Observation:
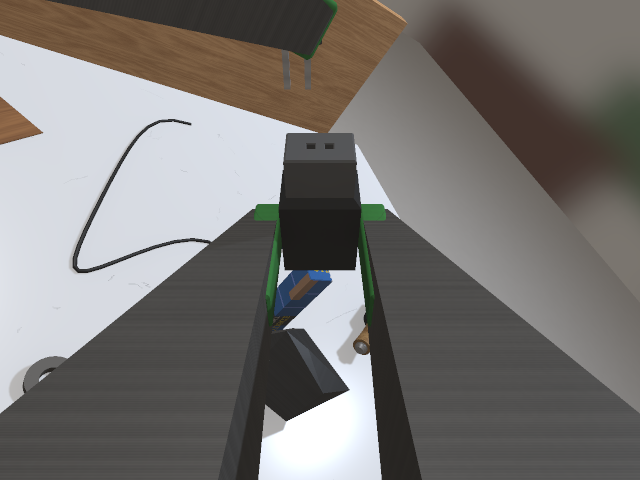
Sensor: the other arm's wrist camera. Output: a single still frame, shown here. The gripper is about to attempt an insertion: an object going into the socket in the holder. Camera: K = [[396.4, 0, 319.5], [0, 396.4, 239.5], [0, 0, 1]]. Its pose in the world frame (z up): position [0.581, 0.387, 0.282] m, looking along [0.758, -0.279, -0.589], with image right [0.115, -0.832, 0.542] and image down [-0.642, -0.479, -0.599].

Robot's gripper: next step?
Move the object 3.8 mm right. Then push it straight in.

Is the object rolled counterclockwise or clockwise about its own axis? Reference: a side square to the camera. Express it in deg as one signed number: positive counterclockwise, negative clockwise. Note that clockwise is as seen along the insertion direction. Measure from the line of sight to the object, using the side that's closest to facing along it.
-2

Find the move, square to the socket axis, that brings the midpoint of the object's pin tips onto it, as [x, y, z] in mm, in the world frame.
[0.3, -3.2, 2.0]

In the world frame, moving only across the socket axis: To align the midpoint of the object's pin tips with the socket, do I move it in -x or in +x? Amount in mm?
+x, 0.3 mm

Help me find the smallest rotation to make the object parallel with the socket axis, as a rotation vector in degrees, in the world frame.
[0, 1, 0]

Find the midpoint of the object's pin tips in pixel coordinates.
(297,88)

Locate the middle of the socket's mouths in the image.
(319,145)

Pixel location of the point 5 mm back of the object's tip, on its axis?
(296,58)

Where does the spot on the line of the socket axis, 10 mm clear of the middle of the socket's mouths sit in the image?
(319,95)

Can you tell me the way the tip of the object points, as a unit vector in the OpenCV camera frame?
[0.00, 0.68, 0.73]

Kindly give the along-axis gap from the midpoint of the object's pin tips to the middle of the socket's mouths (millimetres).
11.3 mm

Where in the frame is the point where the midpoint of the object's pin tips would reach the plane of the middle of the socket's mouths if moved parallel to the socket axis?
(300,145)

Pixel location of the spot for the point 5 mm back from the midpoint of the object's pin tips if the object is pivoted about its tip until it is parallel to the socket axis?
(296,57)
